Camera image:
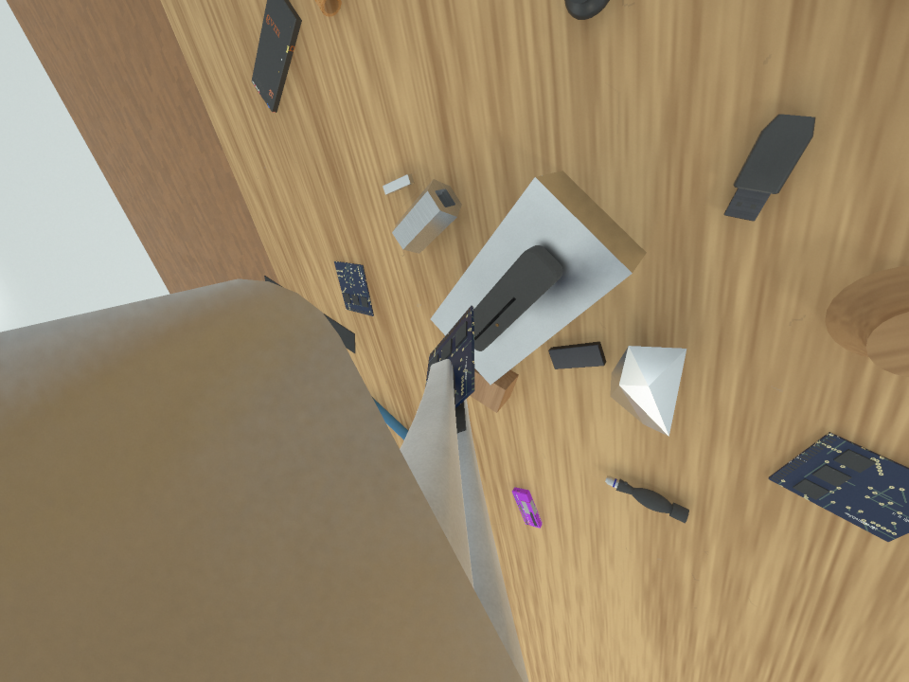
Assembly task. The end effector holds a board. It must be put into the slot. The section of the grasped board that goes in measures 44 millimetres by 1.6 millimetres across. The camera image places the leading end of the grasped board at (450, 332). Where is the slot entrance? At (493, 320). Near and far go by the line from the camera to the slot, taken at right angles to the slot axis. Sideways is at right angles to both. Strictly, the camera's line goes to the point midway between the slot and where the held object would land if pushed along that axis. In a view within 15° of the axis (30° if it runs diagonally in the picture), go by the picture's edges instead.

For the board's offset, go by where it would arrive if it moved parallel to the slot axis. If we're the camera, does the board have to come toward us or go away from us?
toward us
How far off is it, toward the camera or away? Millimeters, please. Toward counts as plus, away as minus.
-3.0 mm
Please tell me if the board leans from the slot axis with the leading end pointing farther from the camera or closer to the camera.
Farther
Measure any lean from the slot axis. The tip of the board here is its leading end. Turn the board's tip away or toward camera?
toward
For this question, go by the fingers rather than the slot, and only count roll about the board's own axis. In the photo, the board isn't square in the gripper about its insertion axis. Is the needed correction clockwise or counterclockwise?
Clockwise
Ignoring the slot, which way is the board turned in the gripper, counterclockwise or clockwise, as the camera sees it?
It's turned counterclockwise in the gripper.
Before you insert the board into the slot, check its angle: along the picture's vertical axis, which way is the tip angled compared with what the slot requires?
Up
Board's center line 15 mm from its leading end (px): (448, 351)
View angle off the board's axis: 41.9°
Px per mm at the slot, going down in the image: 1.6
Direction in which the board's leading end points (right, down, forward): [0.04, -0.69, 0.73]
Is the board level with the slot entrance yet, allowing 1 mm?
No
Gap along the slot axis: 32.6 mm
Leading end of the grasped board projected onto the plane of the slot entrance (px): (480, 310)
